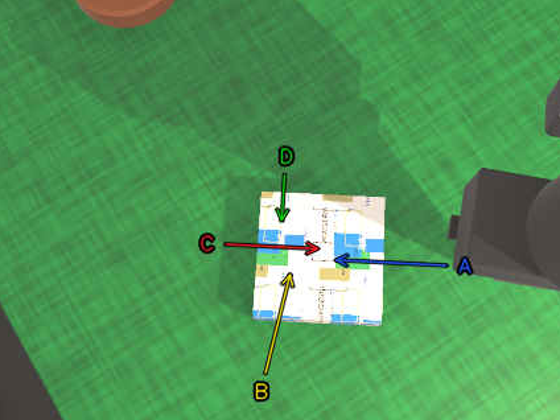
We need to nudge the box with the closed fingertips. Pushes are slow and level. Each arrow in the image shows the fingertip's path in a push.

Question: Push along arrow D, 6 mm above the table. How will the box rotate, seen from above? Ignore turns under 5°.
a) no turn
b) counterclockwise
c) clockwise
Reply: b
